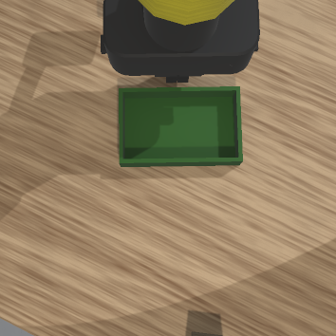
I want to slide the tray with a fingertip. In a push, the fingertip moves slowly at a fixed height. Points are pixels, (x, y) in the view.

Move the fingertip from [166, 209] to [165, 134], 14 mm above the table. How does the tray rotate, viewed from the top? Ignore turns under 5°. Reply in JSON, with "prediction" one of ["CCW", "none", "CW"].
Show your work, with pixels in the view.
In the view, it goes mostly up.
The center of mass is at [179, 128].
The push's line passes left of the center of mass.
Pushing up, left of the center of mass, turns it clockwise.
Answer: {"prediction": "CW"}
